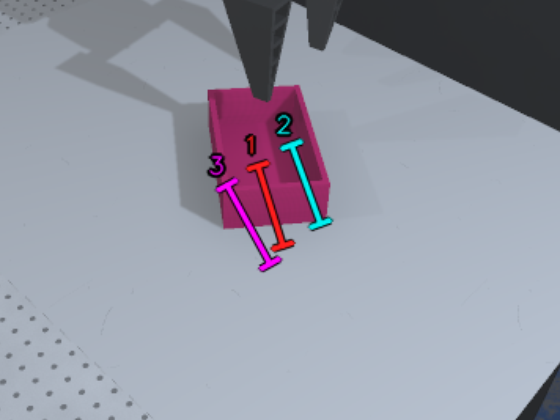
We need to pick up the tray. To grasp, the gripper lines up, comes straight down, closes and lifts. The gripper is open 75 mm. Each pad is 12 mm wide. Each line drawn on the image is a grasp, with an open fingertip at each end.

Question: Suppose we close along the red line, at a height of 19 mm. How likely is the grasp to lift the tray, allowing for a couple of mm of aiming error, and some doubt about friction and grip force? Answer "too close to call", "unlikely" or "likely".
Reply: likely
